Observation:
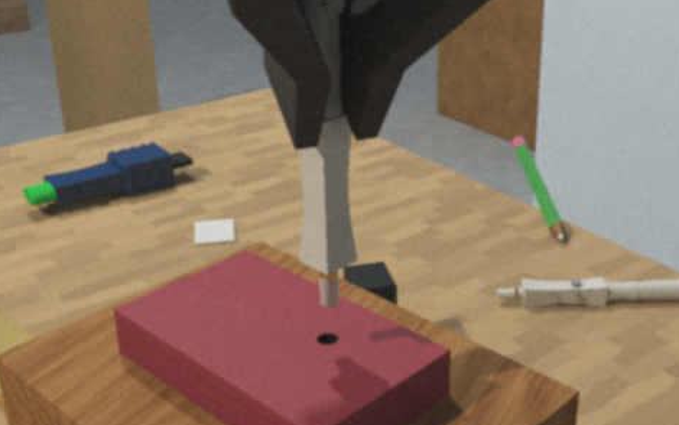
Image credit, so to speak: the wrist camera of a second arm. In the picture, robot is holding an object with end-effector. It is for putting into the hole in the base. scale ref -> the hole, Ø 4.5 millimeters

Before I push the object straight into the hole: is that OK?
No. Move the object 0.8 mm left and 2.2 mm farther from the camera. Then guide it straight in.
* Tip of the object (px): (329, 303)
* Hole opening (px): (327, 338)
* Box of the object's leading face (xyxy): [320, 298, 338, 307]
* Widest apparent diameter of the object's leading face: 18 px
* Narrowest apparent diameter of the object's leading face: 9 px
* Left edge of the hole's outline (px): (317, 339)
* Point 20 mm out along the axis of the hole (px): (324, 259)
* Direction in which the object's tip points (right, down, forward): [-0.01, 0.92, 0.39]
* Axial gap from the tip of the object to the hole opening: 10.5 mm
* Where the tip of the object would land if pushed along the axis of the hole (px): (331, 344)
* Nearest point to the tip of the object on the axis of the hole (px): (326, 298)
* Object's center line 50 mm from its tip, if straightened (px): (322, 82)
